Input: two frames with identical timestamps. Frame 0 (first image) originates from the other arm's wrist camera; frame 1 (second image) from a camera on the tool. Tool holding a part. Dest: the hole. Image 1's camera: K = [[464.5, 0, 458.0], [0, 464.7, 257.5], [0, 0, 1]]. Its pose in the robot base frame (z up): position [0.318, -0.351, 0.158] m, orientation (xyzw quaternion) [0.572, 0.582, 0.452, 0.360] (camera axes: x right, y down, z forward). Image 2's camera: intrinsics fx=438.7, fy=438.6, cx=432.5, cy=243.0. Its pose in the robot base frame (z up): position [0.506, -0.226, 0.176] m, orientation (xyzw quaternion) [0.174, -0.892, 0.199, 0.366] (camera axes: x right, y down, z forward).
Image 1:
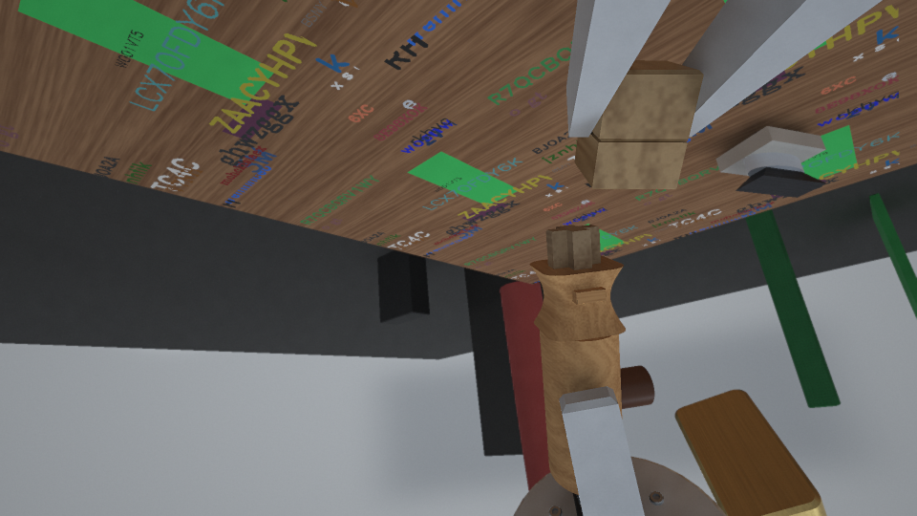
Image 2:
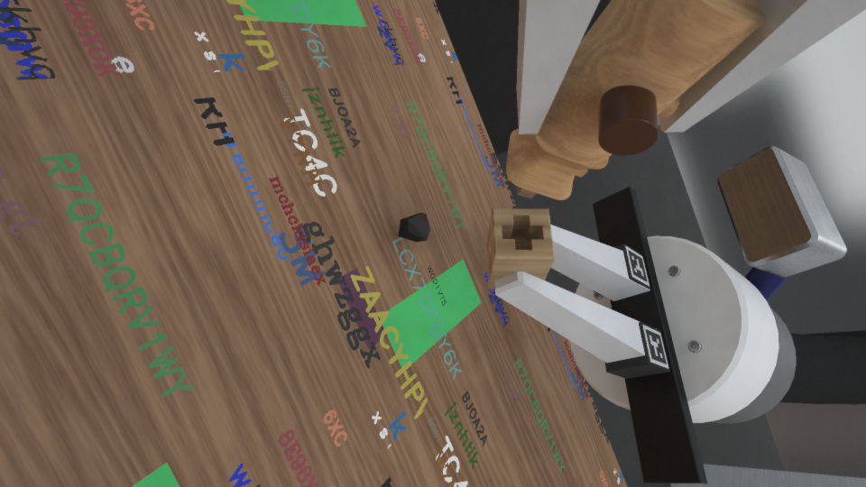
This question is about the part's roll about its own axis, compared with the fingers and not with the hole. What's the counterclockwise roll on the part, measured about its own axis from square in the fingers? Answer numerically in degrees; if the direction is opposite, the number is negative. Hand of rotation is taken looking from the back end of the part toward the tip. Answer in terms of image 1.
-10.6
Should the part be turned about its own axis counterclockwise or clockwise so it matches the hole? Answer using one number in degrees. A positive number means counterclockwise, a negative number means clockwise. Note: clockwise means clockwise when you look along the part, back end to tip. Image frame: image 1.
+8.3
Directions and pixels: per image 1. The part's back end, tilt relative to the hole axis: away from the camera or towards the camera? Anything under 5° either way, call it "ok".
towards
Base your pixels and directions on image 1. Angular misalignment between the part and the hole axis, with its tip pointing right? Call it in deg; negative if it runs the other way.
-10.9
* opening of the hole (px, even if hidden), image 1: (621, 176)
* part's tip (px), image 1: (572, 228)
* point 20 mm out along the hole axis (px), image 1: (608, 252)
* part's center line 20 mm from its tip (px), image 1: (576, 305)
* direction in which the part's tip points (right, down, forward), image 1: [-0.10, -0.98, -0.18]
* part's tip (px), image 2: (525, 180)
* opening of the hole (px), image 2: (522, 232)
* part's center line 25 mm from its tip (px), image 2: (572, 129)
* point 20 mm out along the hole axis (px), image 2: (533, 194)
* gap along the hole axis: 13.6 mm
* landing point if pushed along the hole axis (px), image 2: (518, 206)
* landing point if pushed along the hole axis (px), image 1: (579, 175)
